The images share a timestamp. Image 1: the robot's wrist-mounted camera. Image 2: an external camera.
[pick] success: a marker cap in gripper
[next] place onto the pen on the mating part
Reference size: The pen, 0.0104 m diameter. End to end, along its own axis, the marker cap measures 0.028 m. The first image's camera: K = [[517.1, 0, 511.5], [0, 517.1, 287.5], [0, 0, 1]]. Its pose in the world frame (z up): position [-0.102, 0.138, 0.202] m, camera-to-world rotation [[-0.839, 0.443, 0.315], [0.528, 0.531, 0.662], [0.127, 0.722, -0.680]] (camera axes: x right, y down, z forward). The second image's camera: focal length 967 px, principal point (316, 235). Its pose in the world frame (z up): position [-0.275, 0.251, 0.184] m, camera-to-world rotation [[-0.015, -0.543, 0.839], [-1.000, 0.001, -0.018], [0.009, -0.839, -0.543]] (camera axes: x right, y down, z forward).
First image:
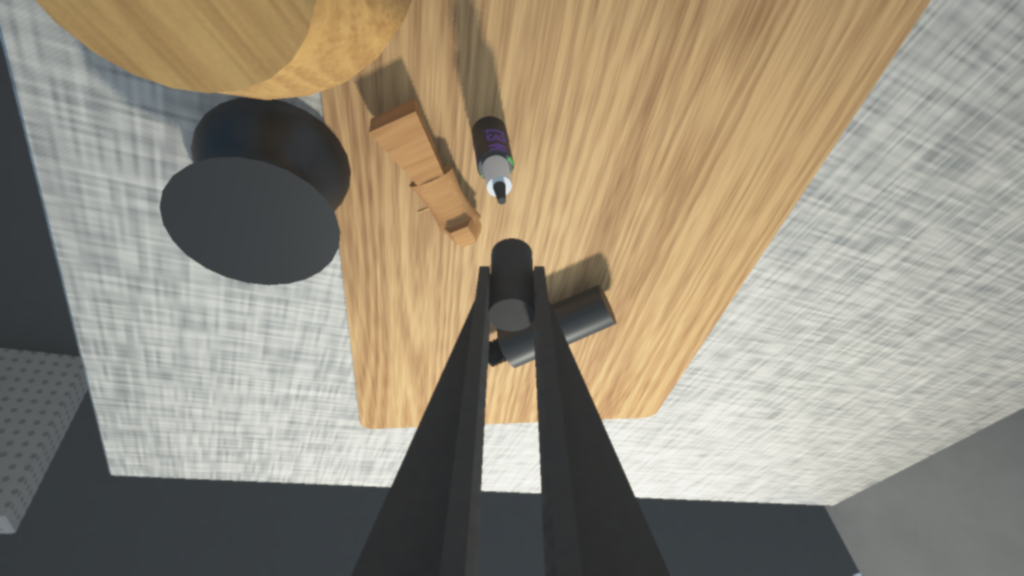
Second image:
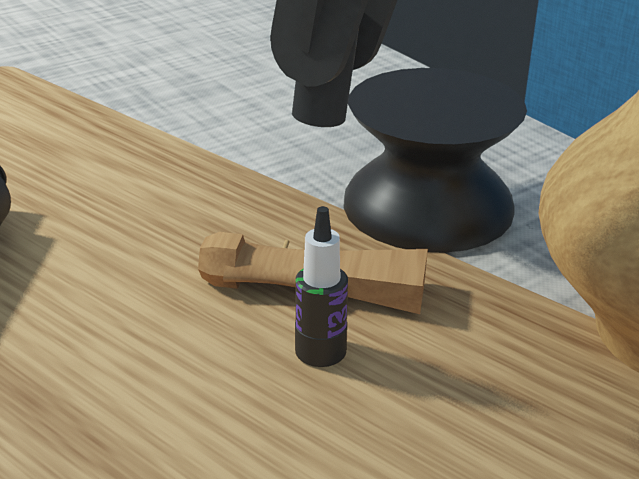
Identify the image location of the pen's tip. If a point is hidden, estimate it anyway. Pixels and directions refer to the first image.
(502, 201)

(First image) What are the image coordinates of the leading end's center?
(511, 253)

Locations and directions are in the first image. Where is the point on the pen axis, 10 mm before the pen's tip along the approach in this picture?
(505, 218)

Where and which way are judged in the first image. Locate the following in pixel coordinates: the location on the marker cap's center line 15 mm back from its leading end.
(511, 284)

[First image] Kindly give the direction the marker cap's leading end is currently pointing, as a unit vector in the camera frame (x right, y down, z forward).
[0.00, -0.69, 0.72]

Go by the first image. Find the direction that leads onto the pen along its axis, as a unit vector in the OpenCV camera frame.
[-0.13, -0.72, 0.68]

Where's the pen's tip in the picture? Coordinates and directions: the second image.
(322, 209)

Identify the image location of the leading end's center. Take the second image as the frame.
(318, 117)

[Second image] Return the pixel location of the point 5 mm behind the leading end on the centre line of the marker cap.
(321, 98)

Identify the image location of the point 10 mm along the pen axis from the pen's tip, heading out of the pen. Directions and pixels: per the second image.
(323, 176)

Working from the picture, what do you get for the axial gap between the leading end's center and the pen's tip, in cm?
2.69

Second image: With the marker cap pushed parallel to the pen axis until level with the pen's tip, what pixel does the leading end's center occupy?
(317, 208)

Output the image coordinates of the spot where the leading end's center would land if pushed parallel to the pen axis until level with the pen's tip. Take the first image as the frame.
(502, 204)

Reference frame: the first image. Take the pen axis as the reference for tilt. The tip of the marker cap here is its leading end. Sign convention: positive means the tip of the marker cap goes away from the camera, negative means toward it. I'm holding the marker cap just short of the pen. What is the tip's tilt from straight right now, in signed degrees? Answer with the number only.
4

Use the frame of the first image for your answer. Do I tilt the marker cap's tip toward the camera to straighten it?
Yes.

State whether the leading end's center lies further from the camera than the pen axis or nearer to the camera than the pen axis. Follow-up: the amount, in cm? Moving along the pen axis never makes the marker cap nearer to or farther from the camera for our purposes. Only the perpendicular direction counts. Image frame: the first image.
0.16 cm further

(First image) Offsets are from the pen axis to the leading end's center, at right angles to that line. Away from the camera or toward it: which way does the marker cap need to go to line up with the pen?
toward

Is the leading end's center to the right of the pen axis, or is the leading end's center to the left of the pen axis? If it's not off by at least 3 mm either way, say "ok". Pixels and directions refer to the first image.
ok

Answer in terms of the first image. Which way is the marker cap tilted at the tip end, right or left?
Right

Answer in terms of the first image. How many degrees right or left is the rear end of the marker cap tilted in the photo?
7° left.
